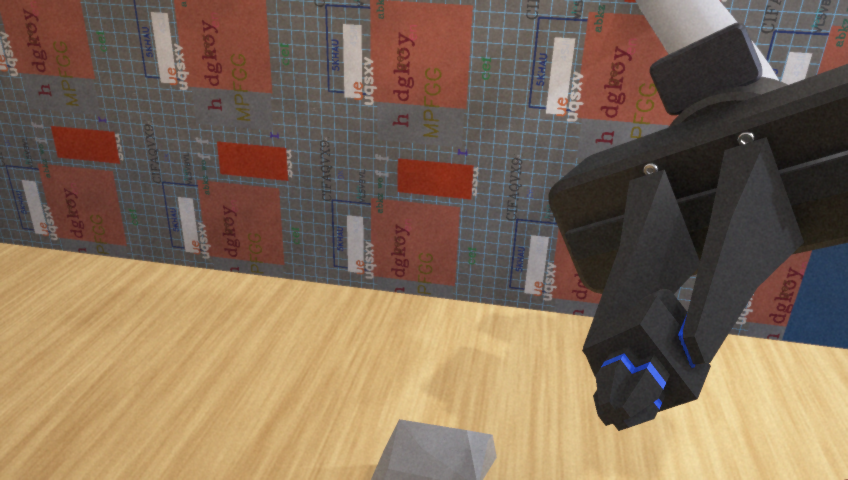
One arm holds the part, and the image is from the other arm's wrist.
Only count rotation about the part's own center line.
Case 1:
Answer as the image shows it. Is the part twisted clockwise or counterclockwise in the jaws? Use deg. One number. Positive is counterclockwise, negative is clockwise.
+16
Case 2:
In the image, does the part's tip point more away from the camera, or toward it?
Toward
